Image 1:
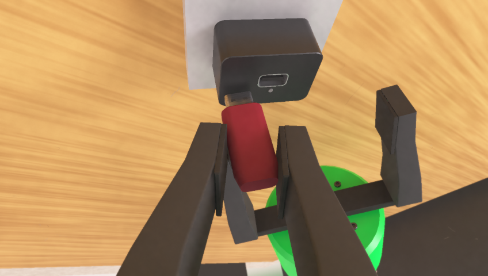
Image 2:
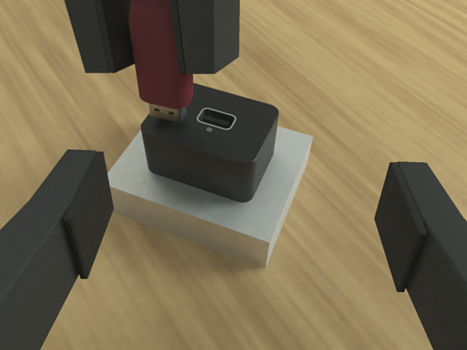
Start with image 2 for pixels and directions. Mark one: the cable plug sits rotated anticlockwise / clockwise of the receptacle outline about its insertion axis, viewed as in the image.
anticlockwise
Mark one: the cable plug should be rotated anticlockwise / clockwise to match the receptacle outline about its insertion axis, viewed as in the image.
clockwise
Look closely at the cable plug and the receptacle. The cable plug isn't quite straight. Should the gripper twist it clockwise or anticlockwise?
clockwise
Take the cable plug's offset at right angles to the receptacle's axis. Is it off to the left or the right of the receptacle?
left
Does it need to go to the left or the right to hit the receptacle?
right
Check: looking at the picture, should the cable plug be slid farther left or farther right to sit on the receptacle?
Farther right
